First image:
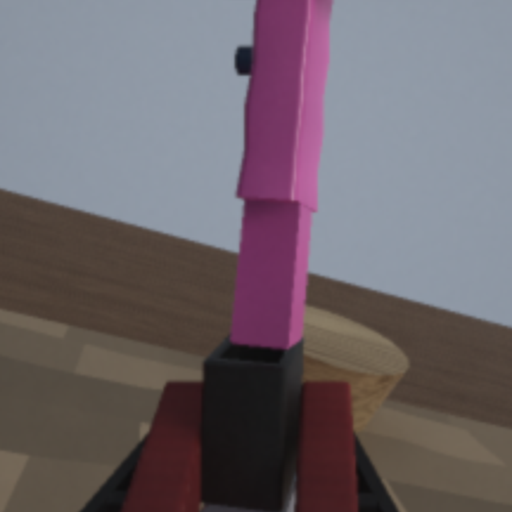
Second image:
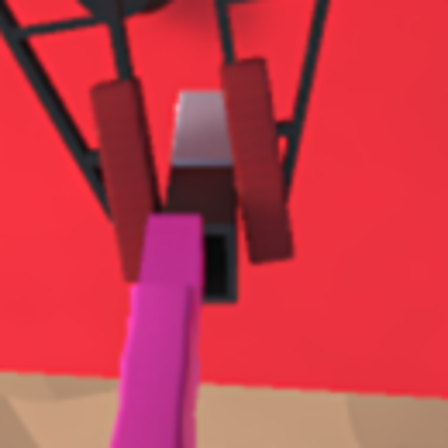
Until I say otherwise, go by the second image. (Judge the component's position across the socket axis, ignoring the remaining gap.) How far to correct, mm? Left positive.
-3.4 mm

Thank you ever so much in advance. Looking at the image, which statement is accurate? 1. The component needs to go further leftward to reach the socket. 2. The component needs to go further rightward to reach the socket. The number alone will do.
2

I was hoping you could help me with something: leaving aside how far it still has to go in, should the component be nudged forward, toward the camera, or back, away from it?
back

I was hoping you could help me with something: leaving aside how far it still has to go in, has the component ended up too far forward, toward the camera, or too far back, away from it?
forward

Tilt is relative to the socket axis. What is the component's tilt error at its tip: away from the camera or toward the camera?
The tip is off by 11.0° toward the camera.
